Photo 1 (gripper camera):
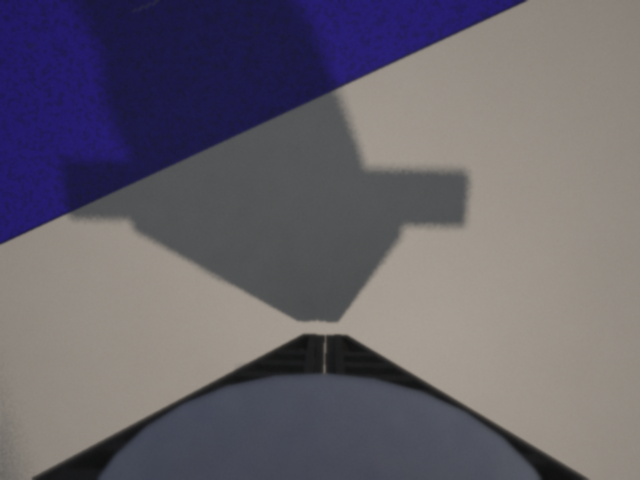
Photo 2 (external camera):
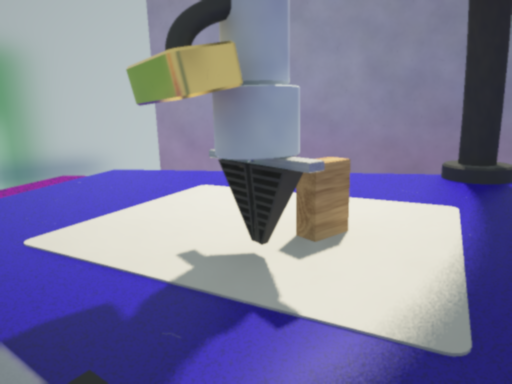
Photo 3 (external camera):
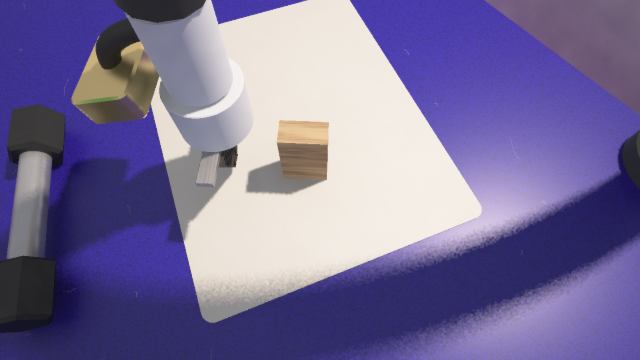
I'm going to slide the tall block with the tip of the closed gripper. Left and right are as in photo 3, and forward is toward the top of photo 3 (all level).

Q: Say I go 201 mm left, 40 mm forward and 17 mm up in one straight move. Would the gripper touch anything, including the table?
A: Yes.
